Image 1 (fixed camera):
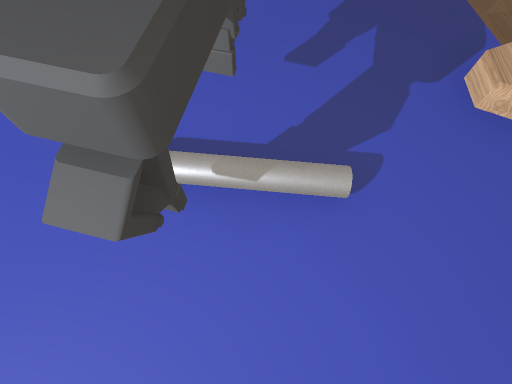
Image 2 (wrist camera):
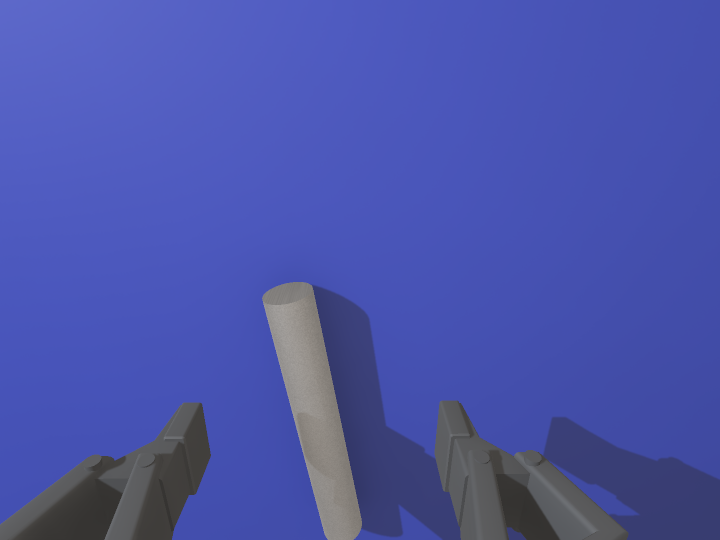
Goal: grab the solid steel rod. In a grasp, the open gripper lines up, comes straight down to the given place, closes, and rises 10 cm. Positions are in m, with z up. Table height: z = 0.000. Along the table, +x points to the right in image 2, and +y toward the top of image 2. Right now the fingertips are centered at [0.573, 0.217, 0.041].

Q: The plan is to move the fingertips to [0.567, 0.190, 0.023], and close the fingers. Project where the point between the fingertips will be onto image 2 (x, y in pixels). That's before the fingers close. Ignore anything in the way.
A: [311, 445]

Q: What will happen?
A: The fingers miss it, and close on air.

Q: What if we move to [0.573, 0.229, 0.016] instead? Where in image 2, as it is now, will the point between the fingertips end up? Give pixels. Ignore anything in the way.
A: [325, 360]

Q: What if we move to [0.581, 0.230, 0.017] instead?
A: [345, 358]

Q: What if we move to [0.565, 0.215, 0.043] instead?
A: [300, 435]
